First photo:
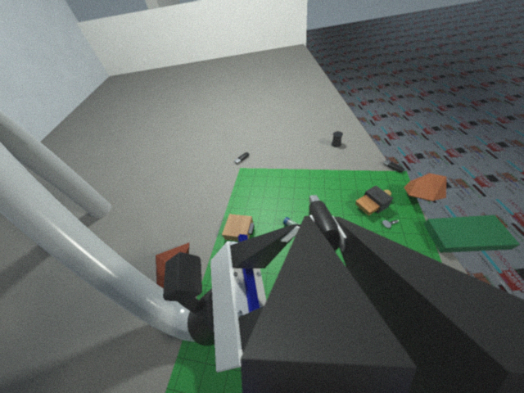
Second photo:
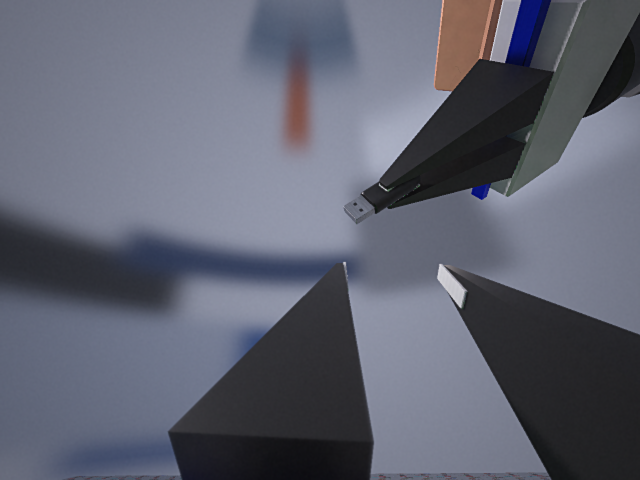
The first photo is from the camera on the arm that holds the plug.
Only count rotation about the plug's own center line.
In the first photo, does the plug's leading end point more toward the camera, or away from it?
away

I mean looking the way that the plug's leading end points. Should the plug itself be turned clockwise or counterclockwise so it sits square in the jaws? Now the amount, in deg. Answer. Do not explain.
clockwise, 6 deg
